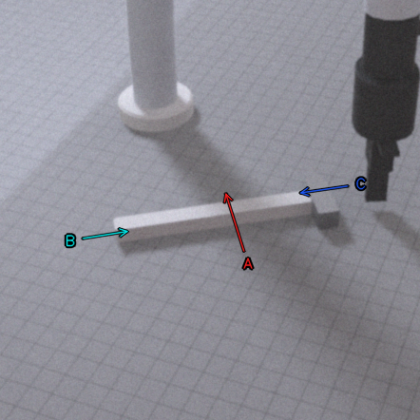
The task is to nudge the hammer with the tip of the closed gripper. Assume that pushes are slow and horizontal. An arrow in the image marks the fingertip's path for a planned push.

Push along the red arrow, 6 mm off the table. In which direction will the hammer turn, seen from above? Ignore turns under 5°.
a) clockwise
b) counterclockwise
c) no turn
a
